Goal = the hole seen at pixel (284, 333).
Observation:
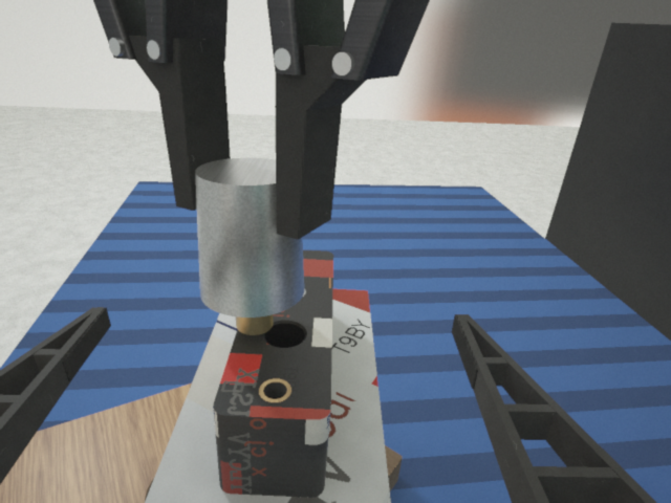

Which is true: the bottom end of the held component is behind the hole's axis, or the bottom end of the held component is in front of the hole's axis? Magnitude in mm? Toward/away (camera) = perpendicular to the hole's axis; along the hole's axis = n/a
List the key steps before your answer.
Leading end at (254, 324), hole at (284, 333)
Gap along the axis ≈ 1.6 mm
Pushed straight in, it lands at (254, 328)
Its miss has a component of 5.6 px away from the viewer
Scale that way ≈ 1.81 px/mm
Offset = 5.6 / 1.81 = 3.1 mm
Answer: Behind, 3.1 mm
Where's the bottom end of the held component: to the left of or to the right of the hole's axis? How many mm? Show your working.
Leading end at (254, 324), hole at (284, 333)
Gap along the axis ≈ 1.6 mm
Pushed straight in, it lands at (254, 328)
Its miss has a component of 30.0 px to the left
Scale that way ≈ 2.96 px/mm
Offset = 30.0 / 2.96 = 10.1 mm
Answer: Left, 10.1 mm
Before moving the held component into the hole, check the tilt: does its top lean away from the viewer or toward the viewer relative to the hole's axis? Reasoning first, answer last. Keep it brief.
If it were straight, the held component would be seen about 53° from end-on
It's seen about 56° from end-on
Its top leans 56 - 53 = 3° away from the viewer, so its leading end points toward the viewer
Answer: Away
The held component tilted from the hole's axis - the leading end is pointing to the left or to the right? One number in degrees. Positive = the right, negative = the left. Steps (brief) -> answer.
Leading end at (254, 324)
50 mm back along its center line: (249, 183)
If it were straight, that would be at (251, 185)
The difference has a component of 2.4 px to the left
At about 3.48 px/mm, that's 2.4 / 3.48 = 0.7 mm
Its top leans asin(0.7 / 50) = 1° that way, so its leading end points to the right
Answer: 1
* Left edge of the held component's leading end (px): (237, 325)
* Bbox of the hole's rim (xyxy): [264, 321, 304, 346]
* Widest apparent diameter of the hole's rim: 40 px
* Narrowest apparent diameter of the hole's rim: 25 px
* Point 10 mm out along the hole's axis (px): (285, 309)
